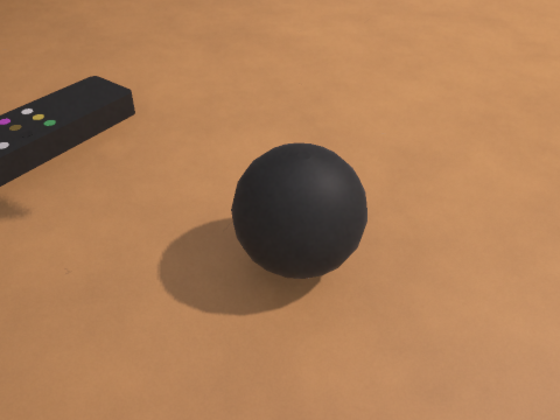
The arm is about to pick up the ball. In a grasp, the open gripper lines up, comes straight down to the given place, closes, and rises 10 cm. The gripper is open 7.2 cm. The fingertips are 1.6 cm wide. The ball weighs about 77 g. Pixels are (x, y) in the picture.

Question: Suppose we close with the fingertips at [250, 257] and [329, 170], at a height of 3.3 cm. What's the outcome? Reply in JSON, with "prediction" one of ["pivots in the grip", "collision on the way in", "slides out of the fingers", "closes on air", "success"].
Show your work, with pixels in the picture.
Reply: Way in: clear.
The fingers overlap it by 3.0 cm from their tips.
Width at the pads: 6.2 cm
Once gripped, the pads press on it about 5° from head-on.
Weight: about 77 g
Center of mass: [299, 210], 0.2 cm horizontally from the middle of where it's gripped
The pads can hold that.
Answer: {"prediction": "success"}
